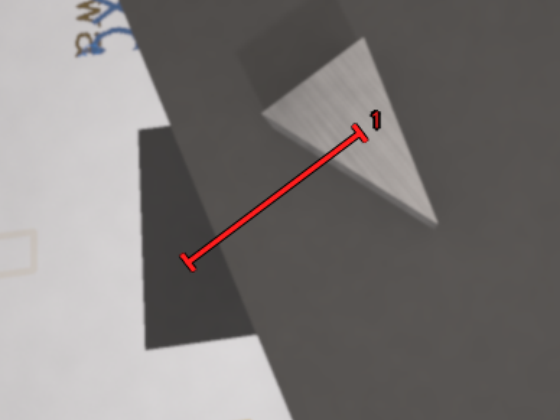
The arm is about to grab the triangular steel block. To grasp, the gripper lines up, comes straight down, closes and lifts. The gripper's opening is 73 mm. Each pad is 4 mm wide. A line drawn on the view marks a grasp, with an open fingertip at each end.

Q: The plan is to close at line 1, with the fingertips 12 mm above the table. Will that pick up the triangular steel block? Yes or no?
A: No
